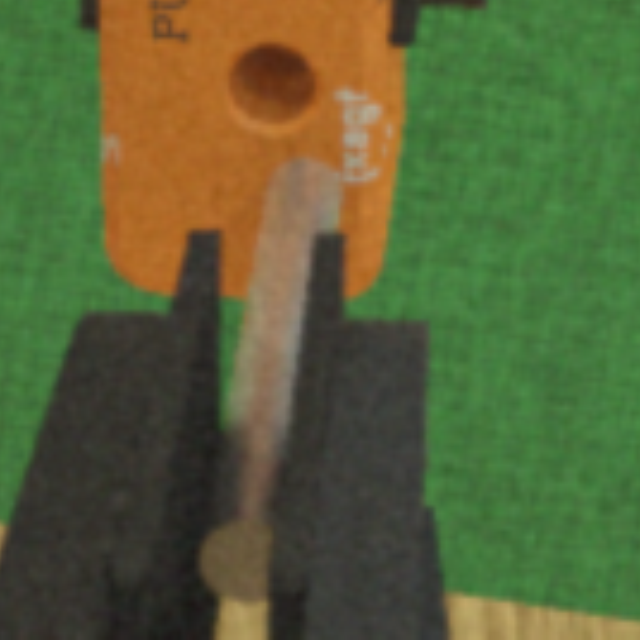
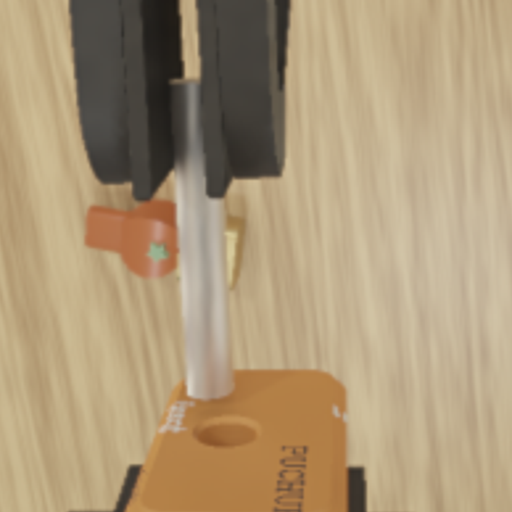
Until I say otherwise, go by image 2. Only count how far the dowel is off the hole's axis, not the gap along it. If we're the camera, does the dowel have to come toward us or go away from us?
toward us
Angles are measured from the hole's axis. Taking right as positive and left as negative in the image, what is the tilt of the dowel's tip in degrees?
2.5°
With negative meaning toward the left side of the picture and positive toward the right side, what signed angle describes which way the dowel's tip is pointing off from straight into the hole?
+2.5°
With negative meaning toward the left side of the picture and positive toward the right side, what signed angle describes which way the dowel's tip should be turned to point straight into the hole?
-2.5°
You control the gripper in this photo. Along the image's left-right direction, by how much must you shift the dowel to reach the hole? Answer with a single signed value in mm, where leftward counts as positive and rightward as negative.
-2 mm
